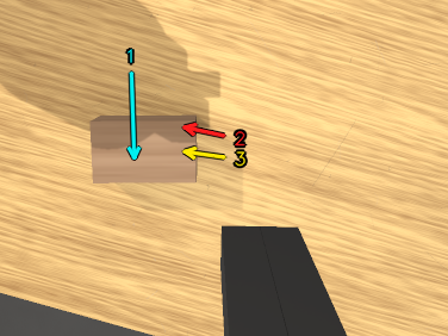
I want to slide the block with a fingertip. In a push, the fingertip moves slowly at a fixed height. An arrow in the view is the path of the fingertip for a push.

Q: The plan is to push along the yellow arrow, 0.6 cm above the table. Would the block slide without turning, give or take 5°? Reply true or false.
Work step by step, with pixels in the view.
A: The push goes from [223, 157] to [185, 151].
In the view, it goes mostly left.
The center of mass is at [146, 148].
The push's line passes through the center of mass.
Pushing left, through the center of mass, slides it with almost no turn.
Answer: true
